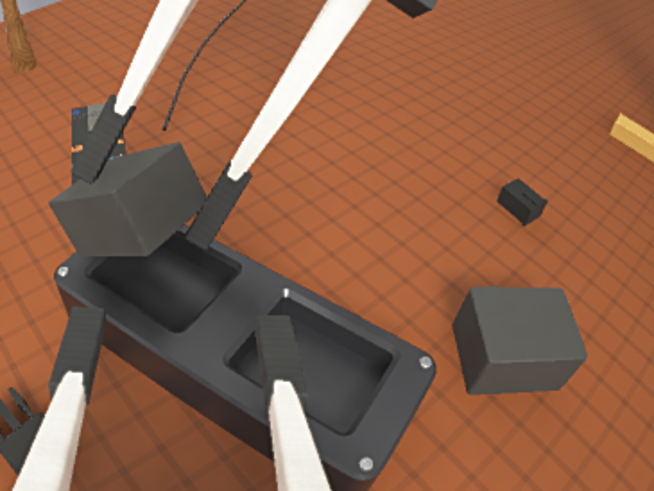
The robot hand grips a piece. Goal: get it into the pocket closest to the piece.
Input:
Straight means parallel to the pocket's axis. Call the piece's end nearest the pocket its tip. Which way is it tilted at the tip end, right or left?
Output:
right
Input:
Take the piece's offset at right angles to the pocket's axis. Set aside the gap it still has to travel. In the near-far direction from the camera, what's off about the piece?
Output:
It's too far from the camera.
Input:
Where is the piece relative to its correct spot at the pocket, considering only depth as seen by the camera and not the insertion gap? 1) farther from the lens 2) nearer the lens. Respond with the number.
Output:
1
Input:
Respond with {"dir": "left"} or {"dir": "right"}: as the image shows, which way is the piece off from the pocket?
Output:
{"dir": "left"}
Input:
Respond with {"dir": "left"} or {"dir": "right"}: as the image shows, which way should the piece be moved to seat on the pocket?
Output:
{"dir": "right"}
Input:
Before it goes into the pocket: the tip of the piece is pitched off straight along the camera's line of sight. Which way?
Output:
Toward the lens
